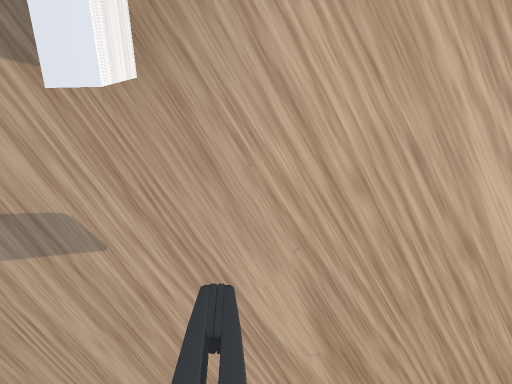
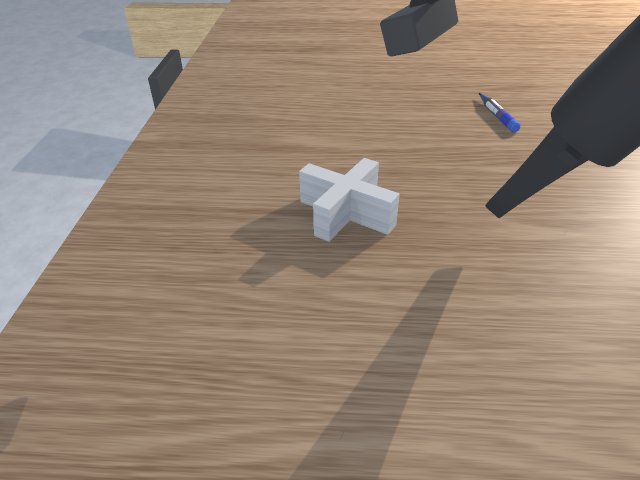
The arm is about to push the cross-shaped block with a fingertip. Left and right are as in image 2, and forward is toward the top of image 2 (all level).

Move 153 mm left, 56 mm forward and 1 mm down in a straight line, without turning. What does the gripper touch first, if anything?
The cross-shaped block
